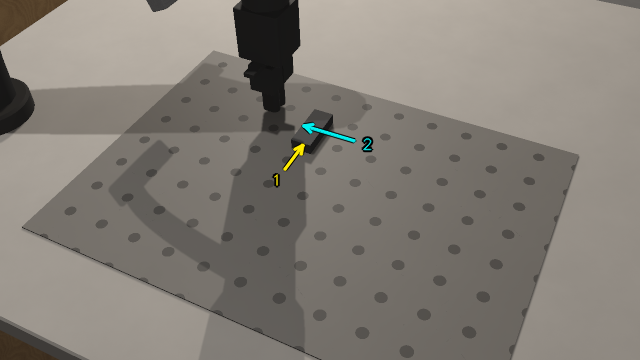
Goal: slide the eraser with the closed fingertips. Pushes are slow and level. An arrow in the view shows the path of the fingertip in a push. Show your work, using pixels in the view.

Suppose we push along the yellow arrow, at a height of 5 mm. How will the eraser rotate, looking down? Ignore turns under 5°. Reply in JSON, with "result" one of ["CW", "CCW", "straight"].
Center of mass: [312, 131]
Path: [285, 169] to [302, 145]
The line of the push goes through the center of mass.
That leaves almost no lever to turn it.
Answer: {"result": "straight"}
